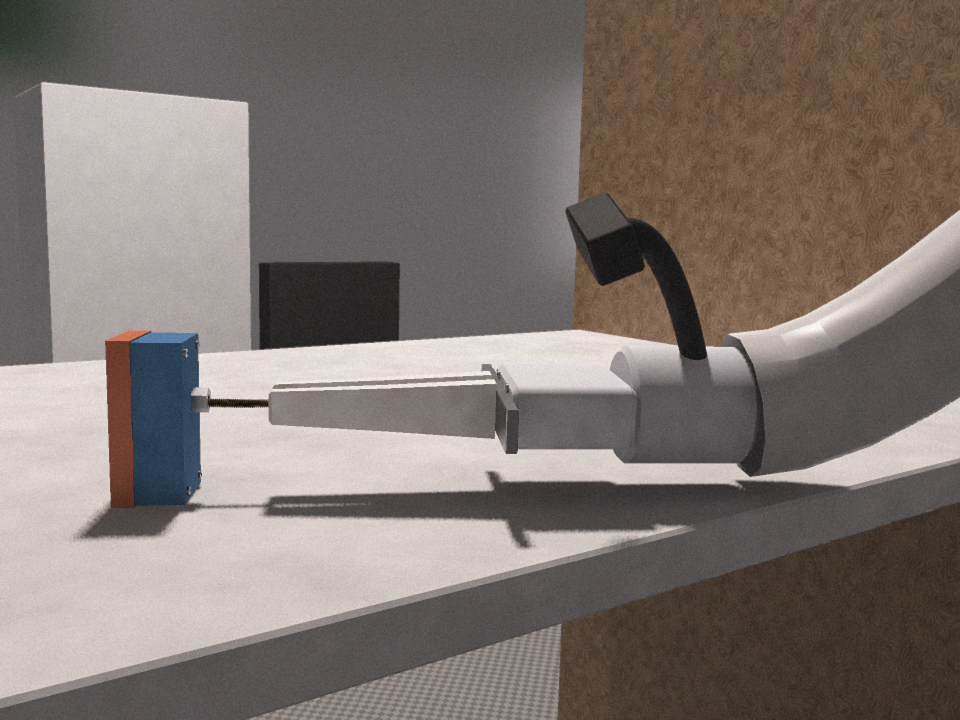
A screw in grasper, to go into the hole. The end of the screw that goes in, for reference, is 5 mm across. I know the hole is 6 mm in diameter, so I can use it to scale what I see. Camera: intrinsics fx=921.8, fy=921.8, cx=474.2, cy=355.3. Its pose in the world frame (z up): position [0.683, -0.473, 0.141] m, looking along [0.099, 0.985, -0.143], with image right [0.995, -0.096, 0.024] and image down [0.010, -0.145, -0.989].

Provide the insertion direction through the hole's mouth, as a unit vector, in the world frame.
[-1.00, 0.00, 0.00]
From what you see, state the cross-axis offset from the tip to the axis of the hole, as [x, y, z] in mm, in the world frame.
[0.0, 0.1, 1.5]
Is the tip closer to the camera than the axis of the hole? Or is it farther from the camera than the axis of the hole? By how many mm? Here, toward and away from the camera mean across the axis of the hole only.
Unclear from this view: somewhere between 9.0 mm closer and 3.0 mm farther. I'd look again from closer, or from another side.
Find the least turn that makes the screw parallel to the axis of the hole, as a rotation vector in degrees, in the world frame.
[0, -1, -2]
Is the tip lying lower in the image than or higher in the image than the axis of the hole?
Lower
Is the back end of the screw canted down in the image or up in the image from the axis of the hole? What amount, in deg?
0°
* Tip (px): x=209, y=402
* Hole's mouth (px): x=208, y=399
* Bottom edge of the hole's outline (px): x=208, y=405
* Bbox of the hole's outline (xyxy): [207, 394, 209, 405]
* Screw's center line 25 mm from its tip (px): x=259, y=403
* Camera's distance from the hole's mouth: 48.8 cm
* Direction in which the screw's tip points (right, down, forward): [-0.99, -0.02, -0.13]
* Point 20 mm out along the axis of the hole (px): x=248, y=400
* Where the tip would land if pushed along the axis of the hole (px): x=208, y=402
